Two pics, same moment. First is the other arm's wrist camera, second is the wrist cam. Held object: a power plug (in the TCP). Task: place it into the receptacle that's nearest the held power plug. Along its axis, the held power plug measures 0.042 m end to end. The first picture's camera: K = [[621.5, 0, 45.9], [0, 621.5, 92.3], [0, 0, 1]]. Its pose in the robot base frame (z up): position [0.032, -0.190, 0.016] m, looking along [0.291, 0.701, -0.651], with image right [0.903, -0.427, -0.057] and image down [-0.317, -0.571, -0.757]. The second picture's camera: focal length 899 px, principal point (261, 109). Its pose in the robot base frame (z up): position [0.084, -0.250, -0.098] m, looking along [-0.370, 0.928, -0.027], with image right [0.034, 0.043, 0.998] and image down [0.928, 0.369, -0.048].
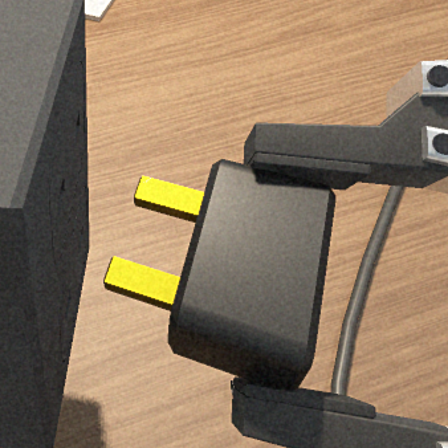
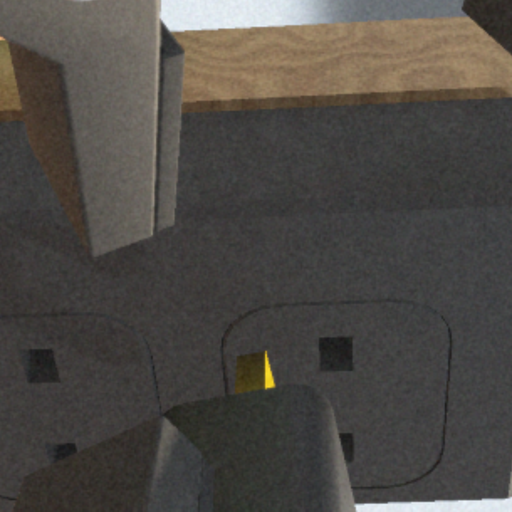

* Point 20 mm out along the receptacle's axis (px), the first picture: (155, 169)
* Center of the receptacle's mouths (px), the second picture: (337, 403)
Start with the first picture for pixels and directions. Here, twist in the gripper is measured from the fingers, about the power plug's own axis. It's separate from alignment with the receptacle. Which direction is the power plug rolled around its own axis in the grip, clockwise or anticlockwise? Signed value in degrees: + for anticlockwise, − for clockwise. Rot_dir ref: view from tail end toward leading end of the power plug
-21
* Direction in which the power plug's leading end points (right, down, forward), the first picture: [-0.92, -0.22, 0.33]
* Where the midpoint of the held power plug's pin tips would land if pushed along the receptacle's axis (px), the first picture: (63, 221)
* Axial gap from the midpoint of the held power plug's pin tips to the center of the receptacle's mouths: 13.9 mm
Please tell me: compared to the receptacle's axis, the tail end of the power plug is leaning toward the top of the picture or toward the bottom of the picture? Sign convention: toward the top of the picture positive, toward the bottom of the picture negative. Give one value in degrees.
-9
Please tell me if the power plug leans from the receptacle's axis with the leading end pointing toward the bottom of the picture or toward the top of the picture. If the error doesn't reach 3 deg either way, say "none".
Up
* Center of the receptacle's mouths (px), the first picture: (69, 160)
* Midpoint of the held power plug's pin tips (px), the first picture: (122, 229)
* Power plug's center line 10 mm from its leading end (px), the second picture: (273, 486)
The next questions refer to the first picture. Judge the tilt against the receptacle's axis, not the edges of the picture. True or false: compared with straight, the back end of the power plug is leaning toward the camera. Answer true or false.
true
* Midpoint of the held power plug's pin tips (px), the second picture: (273, 434)
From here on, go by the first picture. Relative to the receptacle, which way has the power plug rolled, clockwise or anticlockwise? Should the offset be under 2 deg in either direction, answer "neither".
Anticlockwise
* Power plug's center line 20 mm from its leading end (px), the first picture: (210, 255)
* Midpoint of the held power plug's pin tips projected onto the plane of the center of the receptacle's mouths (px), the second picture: (272, 359)
